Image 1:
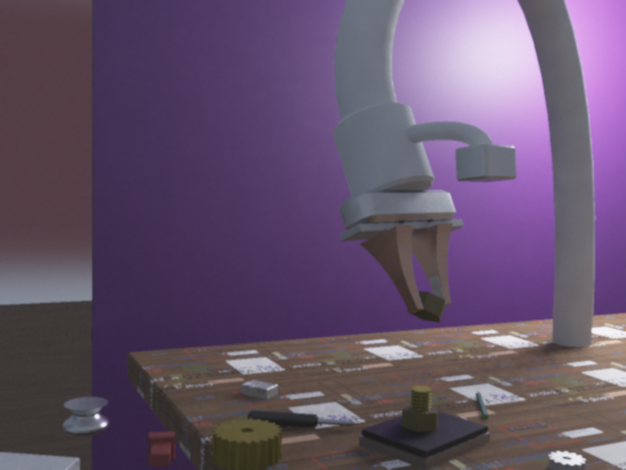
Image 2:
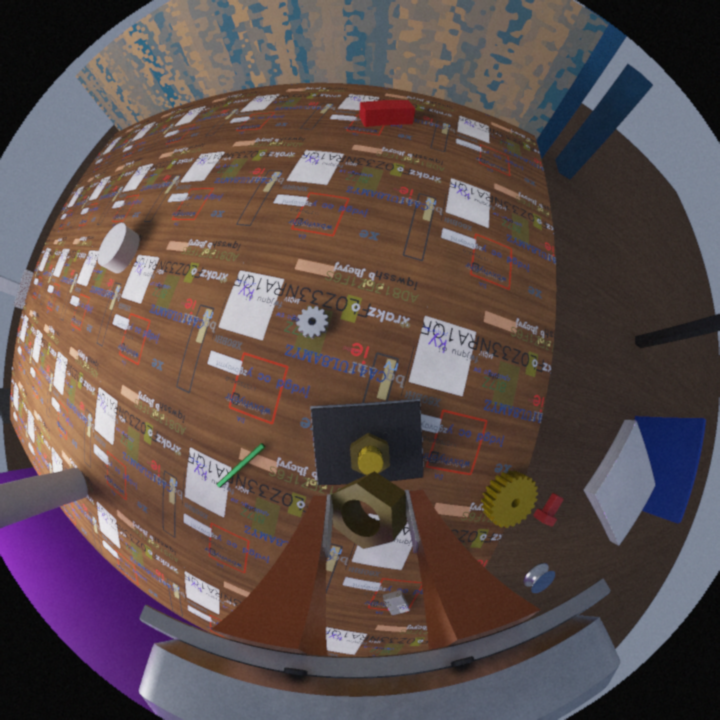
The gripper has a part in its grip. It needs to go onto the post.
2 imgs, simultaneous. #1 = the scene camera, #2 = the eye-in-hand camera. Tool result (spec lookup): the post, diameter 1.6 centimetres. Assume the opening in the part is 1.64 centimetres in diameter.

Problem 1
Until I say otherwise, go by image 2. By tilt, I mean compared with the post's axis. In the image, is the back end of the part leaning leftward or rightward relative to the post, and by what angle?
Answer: Leftward, 31°
